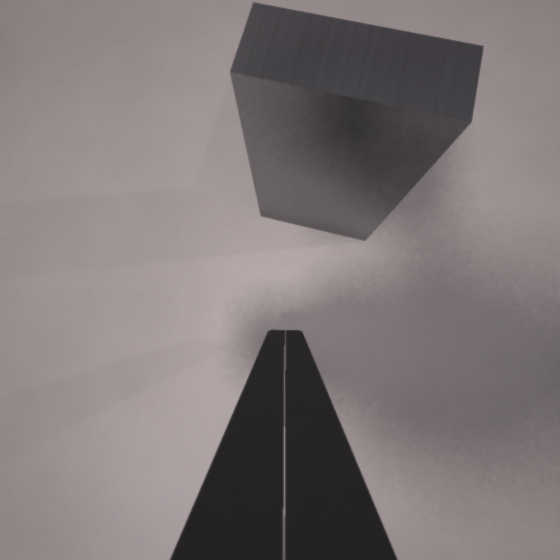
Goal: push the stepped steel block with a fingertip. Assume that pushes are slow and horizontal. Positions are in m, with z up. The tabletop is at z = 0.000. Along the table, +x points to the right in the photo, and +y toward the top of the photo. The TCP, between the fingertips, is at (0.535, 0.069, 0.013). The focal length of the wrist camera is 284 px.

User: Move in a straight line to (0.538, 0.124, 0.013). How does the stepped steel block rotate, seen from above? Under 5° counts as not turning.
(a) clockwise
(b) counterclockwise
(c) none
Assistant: a

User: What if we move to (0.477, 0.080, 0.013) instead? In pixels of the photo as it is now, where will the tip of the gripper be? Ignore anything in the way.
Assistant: (125, 304)
